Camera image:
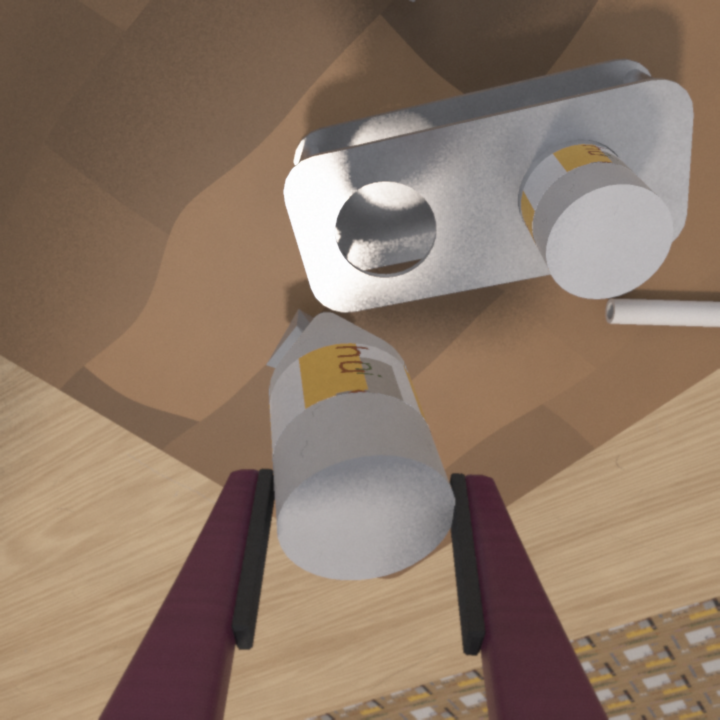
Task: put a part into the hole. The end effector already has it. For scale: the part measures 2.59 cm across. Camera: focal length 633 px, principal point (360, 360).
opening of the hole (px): (385, 232)
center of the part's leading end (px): (326, 325)
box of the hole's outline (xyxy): [334, 182, 436, 277]
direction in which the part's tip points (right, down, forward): [-0.15, -0.56, 0.81]
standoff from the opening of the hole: 39 mm
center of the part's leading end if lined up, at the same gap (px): (388, 306)
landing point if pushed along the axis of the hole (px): (335, 249)
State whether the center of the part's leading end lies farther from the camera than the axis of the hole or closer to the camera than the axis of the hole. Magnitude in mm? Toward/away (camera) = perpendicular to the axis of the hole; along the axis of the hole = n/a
farther, 5 mm
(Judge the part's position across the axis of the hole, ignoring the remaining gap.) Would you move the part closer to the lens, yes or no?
Yes
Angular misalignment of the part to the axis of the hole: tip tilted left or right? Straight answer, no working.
left
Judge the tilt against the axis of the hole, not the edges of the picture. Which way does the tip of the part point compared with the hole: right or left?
Left
